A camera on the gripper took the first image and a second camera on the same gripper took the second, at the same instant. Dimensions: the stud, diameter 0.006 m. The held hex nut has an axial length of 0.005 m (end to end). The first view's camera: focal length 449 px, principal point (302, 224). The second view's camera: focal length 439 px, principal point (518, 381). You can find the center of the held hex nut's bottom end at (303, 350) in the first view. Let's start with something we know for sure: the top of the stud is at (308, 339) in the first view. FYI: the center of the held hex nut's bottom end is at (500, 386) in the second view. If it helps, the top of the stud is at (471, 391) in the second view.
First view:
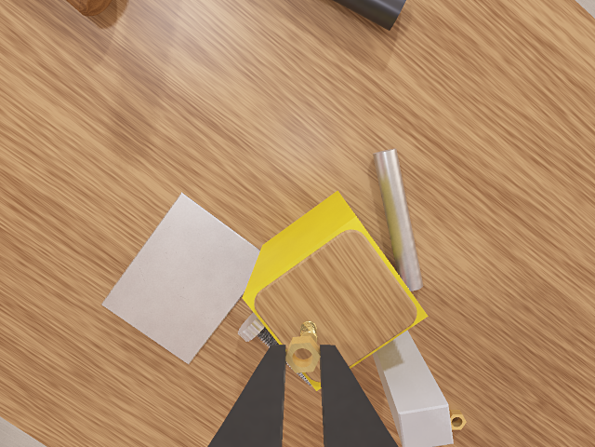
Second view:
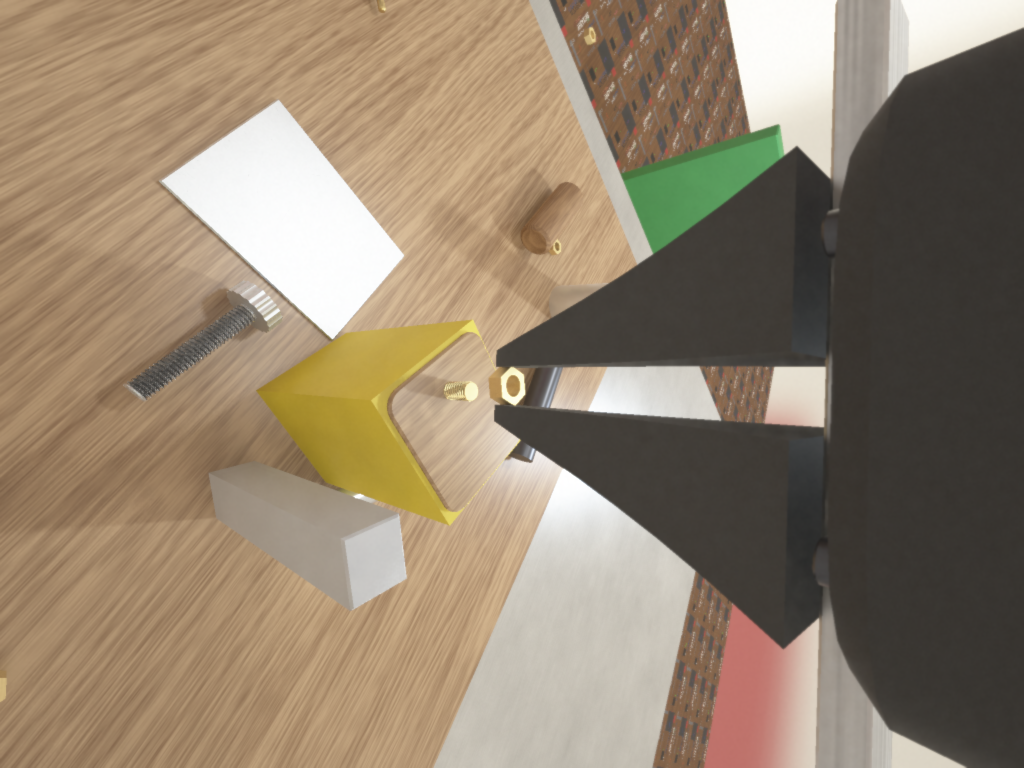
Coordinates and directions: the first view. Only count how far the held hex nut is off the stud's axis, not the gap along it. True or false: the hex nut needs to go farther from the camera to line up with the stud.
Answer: True

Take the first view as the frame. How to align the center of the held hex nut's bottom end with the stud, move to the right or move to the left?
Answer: right

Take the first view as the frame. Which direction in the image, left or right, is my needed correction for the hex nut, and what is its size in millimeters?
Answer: Right, 1.8 mm
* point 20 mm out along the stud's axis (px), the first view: (309, 369)
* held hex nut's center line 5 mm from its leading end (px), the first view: (302, 357)
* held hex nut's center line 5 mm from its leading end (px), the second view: (513, 385)
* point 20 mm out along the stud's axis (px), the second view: (522, 394)
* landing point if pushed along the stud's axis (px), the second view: (474, 385)
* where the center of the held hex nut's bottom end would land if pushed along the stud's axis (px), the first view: (303, 336)
